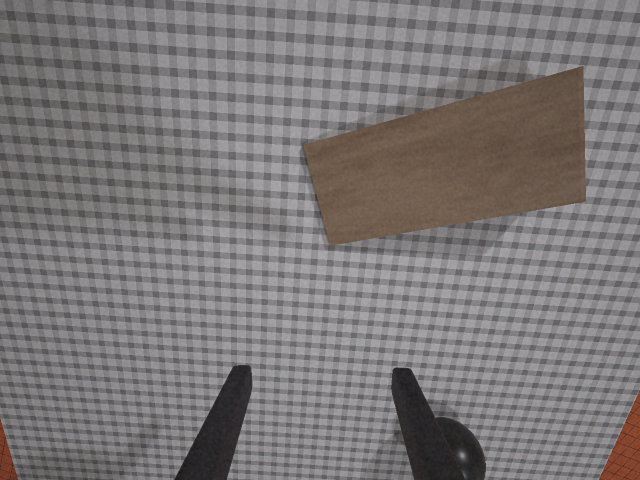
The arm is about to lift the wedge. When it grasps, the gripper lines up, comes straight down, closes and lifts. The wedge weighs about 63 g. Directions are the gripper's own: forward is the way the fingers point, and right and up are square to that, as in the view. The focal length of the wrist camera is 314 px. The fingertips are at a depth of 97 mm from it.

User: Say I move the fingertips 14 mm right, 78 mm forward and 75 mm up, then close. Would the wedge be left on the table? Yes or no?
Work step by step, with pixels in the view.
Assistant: Open fingertips: (308, 129) and (399, 130)
Their height above the table: 11 mm
Way in: a finger hits the wedge at (410, 121).
Answer: Yes

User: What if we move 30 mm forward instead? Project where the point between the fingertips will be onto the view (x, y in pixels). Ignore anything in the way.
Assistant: (322, 323)

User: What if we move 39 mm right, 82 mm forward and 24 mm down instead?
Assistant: (388, 311)
